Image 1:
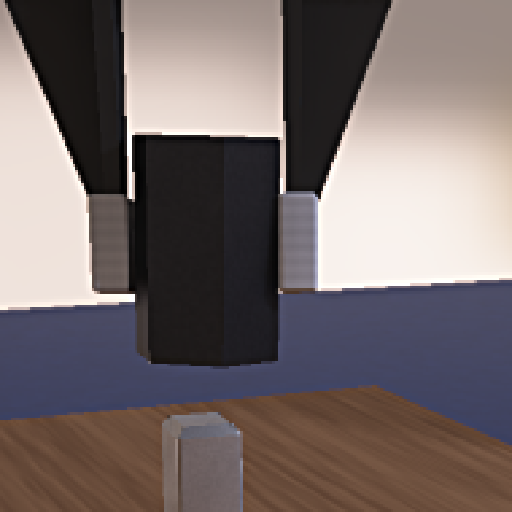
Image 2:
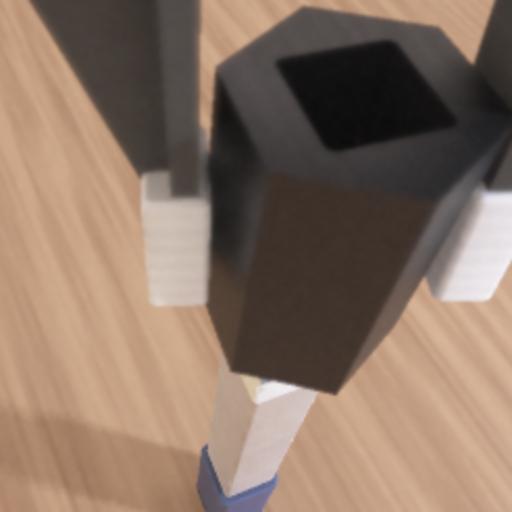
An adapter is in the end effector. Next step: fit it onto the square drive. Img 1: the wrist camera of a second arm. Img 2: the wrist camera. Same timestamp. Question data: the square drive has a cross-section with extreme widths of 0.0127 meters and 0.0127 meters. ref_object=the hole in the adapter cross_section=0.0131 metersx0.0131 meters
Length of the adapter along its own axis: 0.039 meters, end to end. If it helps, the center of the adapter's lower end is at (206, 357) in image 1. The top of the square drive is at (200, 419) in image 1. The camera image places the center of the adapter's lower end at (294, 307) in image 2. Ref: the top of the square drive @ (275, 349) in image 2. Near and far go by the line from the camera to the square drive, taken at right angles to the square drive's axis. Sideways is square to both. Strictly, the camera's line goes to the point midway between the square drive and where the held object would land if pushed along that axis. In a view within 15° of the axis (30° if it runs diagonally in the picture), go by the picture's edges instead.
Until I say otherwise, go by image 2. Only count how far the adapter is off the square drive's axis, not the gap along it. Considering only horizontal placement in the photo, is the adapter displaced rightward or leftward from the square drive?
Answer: It's displaced rightward.
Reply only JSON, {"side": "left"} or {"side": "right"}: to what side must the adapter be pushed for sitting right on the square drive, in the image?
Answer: {"side": "left"}
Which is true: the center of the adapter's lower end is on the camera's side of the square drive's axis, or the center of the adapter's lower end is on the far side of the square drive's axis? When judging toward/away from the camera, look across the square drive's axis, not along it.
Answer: Far side
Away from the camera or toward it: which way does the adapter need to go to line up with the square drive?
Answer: toward
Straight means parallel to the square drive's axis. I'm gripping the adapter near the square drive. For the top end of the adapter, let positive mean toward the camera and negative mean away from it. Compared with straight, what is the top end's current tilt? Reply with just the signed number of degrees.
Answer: -4
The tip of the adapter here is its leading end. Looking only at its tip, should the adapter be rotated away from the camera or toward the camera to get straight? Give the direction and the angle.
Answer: Away from the camera, 4°
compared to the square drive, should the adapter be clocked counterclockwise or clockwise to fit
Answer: counterclockwise
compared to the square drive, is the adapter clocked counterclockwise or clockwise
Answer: clockwise
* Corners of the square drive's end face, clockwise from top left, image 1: (166, 415), (218, 411), (235, 423), (181, 428)
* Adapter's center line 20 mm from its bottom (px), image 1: (206, 246)
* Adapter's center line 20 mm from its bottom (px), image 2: (322, 218)
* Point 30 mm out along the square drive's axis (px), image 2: (309, 244)
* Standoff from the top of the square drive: 11.6 mm
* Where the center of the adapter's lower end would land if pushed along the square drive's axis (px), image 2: (283, 341)
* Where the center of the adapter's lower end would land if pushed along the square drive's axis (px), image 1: (207, 417)
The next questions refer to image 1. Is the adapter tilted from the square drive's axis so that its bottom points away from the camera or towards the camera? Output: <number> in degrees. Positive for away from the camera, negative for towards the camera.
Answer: -3
